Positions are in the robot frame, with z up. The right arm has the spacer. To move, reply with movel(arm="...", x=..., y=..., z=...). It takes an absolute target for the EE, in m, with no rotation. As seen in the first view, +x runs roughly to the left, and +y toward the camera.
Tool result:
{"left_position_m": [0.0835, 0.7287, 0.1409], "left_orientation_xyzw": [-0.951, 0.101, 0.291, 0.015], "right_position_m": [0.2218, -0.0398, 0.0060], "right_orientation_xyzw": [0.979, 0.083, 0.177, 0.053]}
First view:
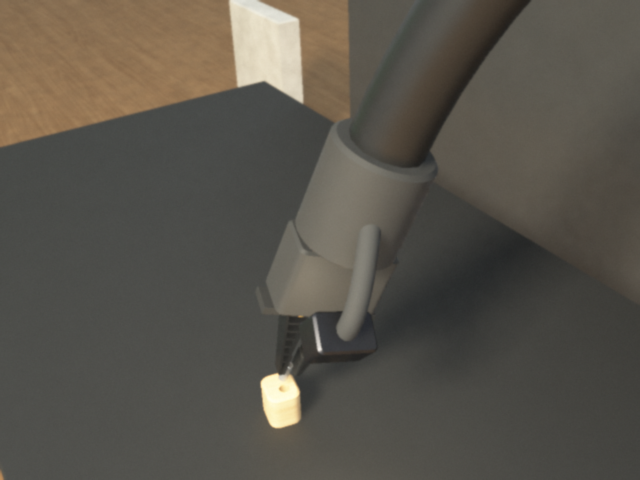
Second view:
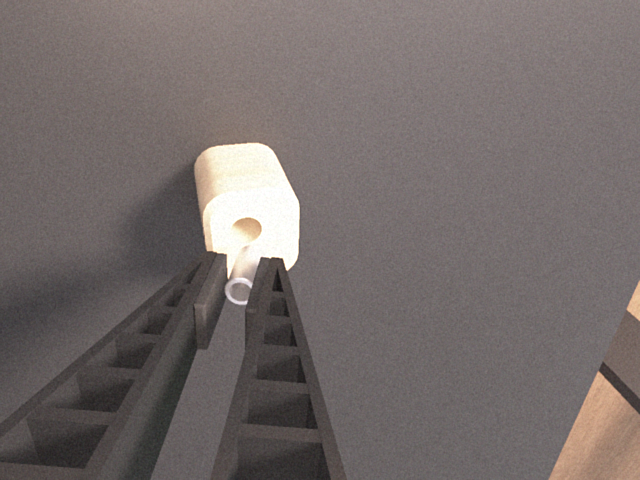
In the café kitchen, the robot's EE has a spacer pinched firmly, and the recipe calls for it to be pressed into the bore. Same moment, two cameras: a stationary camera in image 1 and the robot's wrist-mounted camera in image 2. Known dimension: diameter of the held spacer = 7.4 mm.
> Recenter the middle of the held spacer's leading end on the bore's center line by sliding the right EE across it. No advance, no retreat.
movel(arm="right", x=0.2213, y=-0.0371, z=0.0060)
